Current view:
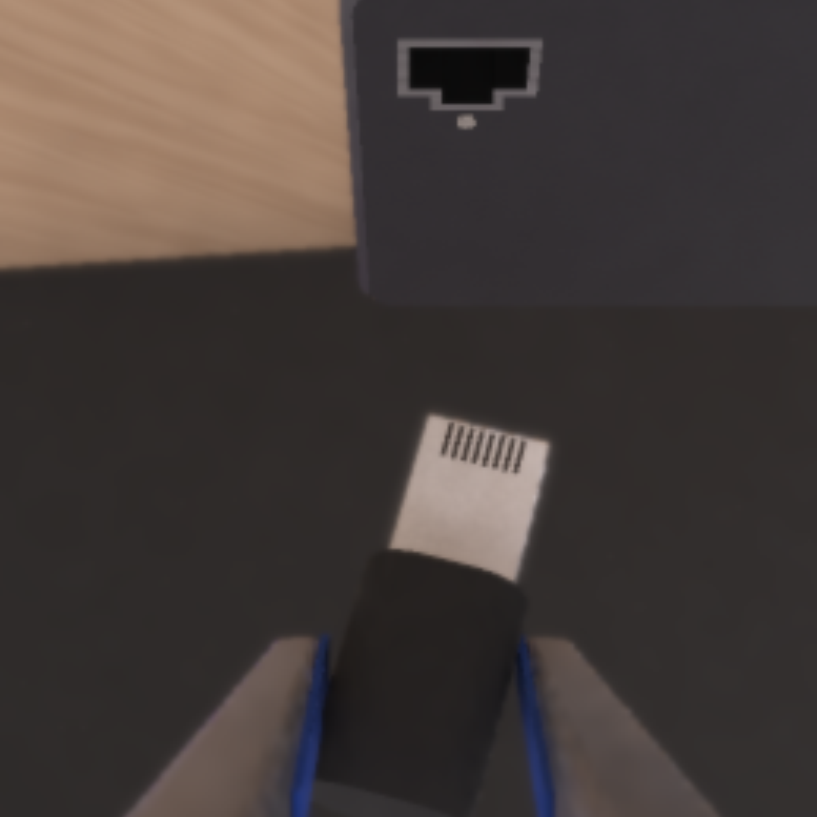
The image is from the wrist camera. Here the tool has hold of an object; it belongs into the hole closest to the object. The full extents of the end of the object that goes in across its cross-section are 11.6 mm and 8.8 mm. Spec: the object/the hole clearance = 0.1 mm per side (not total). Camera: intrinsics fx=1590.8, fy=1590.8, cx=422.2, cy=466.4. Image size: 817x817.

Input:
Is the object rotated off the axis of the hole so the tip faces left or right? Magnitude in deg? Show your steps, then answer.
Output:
Tip at (487, 441)
30 mm back along its center line: (405, 739)
If it were straight, that would be at (493, 751)
The difference has a component of 87.5 px left
At about 11.28 px/mm, that's 87.5 / 11.28 = 7.8 mm
Its rear end leans asin(7.8 / 30) = 15° that way, so its tip points right
Final answer: 15° right

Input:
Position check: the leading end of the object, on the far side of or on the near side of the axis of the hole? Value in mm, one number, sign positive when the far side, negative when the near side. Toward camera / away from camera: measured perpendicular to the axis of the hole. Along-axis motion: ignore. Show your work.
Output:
Tip at (487, 441), hole at (468, 68)
Gap along the axis ≈ 35.3 mm
Pushed straight in, it lands at (482, 133)
Its miss has a component of 65.1 px to the far side
Scale that way ≈ 5.94 px/mm
Offset = 65.1 / 5.94 = 11.0 mm
Final answer: 11.0

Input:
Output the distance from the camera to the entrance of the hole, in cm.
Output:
16.1 cm

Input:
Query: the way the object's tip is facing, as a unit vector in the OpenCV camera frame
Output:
[0.26, -0.89, 0.38]
